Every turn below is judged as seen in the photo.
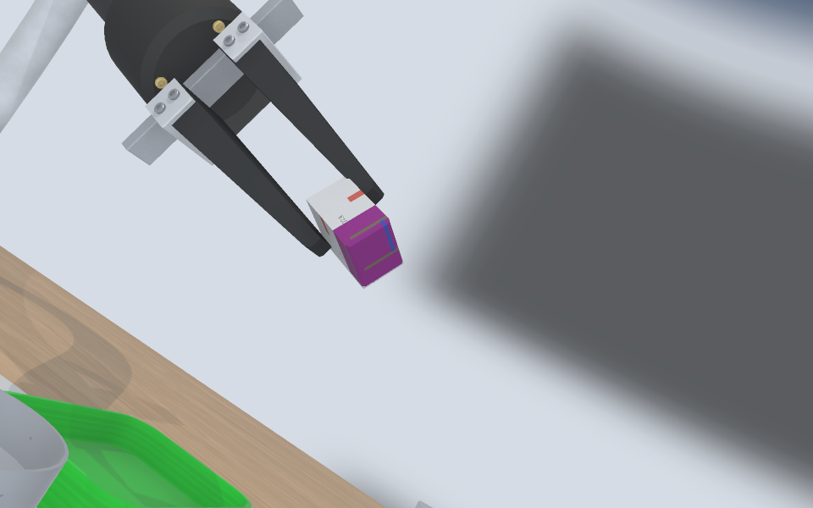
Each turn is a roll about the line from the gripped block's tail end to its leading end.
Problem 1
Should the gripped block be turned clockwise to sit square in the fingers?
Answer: No
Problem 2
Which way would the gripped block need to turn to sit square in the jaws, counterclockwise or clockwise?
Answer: Counterclockwise
